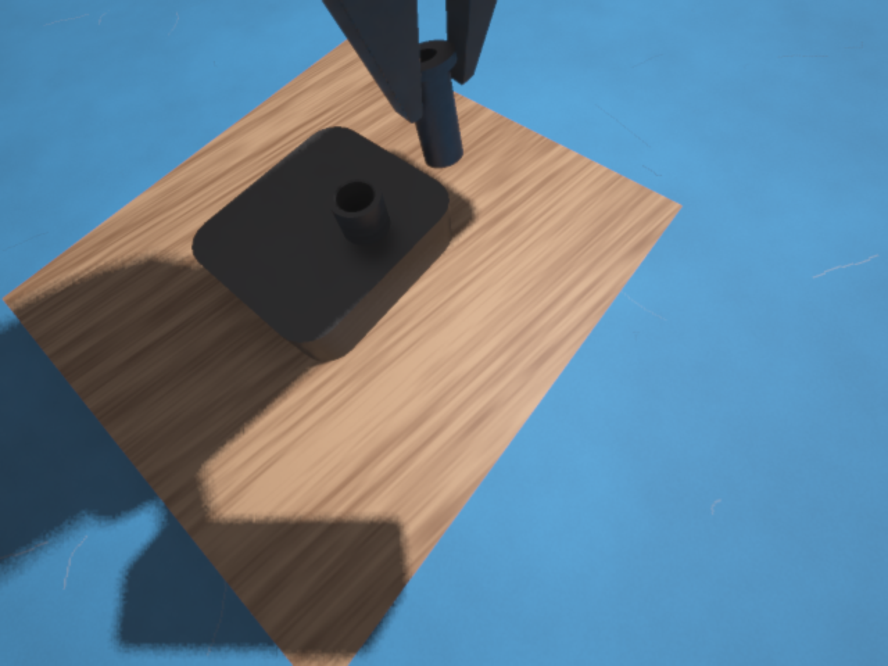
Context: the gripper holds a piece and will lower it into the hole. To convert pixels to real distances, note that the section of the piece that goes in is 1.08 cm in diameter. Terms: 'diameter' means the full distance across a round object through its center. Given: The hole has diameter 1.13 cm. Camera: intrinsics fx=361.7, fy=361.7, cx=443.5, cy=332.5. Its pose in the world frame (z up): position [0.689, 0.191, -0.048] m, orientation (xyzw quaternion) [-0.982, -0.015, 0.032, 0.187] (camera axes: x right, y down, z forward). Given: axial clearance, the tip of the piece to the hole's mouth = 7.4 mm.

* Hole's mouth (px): (354, 195)
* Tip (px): (444, 155)
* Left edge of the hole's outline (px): (335, 199)
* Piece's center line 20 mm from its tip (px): (426, 74)
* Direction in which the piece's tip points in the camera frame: [0.20, 0.52, 0.83]
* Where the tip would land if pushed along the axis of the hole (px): (445, 176)
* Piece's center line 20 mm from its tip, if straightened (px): (438, 81)
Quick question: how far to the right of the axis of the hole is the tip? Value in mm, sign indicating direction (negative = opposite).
27.0
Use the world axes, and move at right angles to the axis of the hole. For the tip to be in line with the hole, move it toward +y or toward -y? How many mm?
-y, 6.6 mm
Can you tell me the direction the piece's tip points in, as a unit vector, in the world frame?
[0.15, -0.17, -0.97]
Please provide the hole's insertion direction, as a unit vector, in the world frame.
[0.00, 0.00, -1.00]
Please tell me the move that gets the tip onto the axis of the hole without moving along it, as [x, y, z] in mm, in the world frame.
[-26.1, -6.6, 0.0]
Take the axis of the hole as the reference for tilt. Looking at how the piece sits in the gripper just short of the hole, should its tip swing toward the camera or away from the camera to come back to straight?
Its tip should swing 12° away from the camera.
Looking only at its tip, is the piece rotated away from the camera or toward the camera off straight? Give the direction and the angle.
Toward the camera, 12°
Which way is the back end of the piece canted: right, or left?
It's canted left.
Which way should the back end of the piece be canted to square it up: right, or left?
It should be canted right.
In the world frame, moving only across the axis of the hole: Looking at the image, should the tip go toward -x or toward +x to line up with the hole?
-x
